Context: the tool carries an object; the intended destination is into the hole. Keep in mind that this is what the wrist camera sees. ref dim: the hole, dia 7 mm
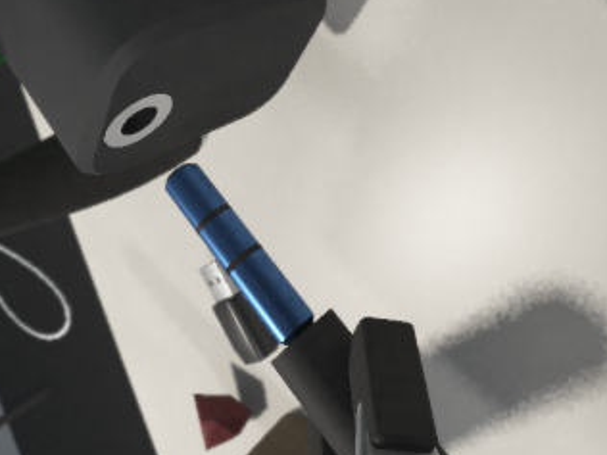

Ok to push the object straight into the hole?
Yes. It's lined up and straight, so push it straight in.
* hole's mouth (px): (139, 120)
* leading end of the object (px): (178, 172)
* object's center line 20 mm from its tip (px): (257, 276)
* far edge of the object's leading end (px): (181, 176)
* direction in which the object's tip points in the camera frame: [-0.63, -0.70, 0.35]
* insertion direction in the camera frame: [-0.62, -0.70, 0.36]
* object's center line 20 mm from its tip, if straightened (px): (256, 276)
